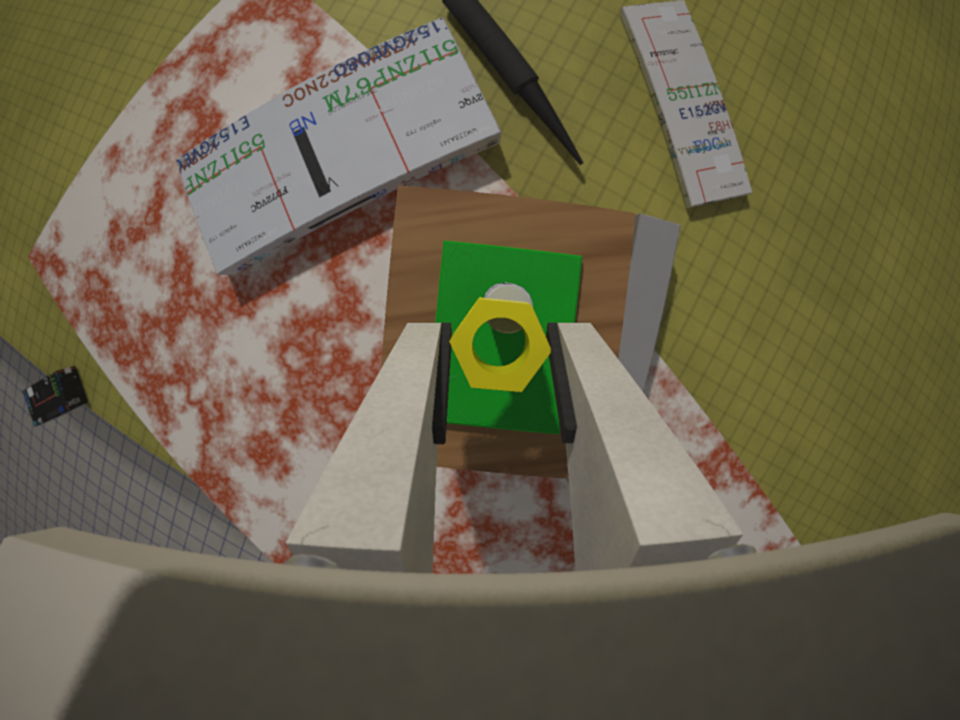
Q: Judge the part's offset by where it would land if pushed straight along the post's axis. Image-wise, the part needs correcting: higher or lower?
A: Higher
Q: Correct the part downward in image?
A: No
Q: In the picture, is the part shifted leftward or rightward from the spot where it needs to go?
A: It's shifted leftward.
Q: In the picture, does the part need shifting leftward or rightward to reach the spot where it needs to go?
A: It needs shifting rightward.
